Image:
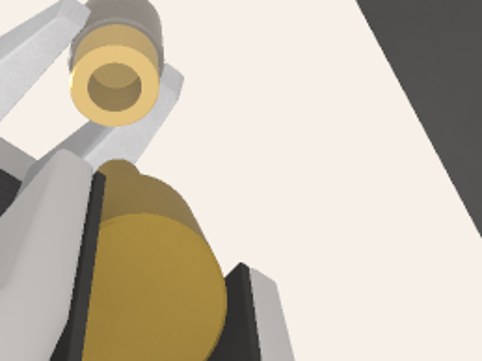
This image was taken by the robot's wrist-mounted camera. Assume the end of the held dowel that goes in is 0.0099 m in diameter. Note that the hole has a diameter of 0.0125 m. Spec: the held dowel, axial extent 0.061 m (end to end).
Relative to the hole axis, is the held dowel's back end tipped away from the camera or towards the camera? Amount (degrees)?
towards, 21°
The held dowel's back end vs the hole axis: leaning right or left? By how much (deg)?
right, 3°
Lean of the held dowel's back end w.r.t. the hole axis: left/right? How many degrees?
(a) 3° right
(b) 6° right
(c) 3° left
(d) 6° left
a
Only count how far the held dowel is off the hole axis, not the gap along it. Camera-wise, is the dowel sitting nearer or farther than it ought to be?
farther
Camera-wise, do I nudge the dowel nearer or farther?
nearer
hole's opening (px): [114, 87]
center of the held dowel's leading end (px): [117, 184]
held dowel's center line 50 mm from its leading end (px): [132, 273]
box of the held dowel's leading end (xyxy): [91, 158, 142, 209]
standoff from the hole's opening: 28.4 mm
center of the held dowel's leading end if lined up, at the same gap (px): [110, 153]
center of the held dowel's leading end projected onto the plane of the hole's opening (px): [120, 114]
